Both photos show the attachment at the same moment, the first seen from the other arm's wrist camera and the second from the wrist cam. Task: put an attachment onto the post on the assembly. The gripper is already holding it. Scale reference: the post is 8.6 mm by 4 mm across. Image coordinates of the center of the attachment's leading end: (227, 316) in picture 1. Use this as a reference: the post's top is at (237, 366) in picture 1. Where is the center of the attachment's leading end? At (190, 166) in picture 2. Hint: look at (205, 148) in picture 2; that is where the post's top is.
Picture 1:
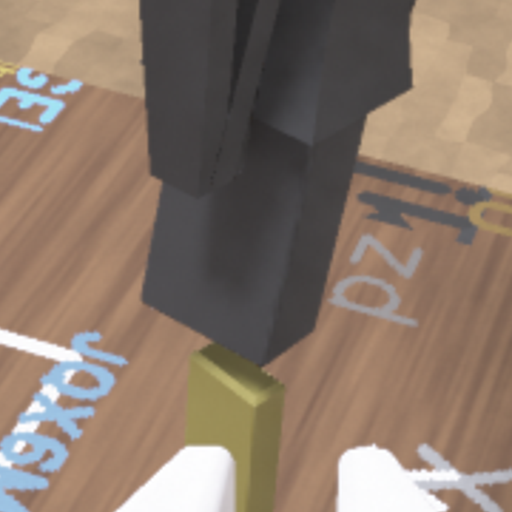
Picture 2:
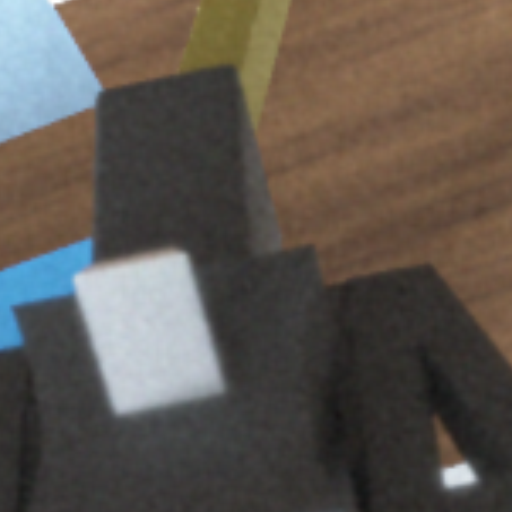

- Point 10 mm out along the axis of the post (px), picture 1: (244, 278)
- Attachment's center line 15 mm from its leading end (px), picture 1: (259, 167)
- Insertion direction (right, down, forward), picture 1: [-0.08, 0.80, 0.59]
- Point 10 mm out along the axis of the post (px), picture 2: (179, 234)
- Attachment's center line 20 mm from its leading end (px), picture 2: (196, 359)
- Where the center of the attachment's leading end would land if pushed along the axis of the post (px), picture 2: (202, 126)
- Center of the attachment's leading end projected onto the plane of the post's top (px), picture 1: (224, 357)

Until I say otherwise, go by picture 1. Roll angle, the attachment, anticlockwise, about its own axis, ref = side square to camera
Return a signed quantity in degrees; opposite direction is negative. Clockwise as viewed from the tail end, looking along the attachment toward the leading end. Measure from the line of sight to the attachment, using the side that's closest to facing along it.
-27.8

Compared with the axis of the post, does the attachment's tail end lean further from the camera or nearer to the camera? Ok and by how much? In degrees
7.3° further

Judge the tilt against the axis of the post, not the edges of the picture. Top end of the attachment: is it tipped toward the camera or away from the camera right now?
away

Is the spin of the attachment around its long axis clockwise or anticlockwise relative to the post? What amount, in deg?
11.9° anticlockwise

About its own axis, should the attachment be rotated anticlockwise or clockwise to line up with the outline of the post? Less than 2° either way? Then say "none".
Clockwise

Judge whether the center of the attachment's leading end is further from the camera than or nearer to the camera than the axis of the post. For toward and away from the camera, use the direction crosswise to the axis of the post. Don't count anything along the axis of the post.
Further

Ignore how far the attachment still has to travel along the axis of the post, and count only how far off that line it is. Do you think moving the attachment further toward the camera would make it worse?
No

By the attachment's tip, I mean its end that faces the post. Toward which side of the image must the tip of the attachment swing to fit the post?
Right

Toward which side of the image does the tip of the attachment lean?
Left

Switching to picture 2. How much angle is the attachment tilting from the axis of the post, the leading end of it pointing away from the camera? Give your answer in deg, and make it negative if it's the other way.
+2.8

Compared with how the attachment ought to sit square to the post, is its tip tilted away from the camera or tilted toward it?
Away from the camera
